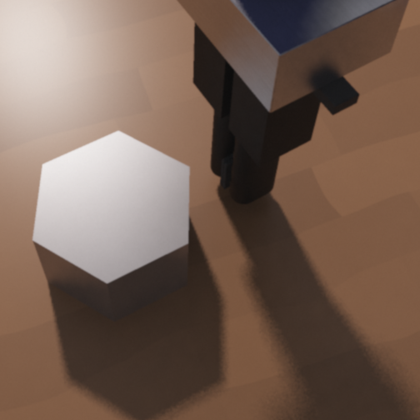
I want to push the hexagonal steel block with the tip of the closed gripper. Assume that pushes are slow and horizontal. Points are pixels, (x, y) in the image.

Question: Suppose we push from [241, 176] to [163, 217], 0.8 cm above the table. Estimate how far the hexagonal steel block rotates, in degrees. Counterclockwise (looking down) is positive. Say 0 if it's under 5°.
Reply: 0

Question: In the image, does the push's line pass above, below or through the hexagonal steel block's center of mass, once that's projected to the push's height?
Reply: Through it

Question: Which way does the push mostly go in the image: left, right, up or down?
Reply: left
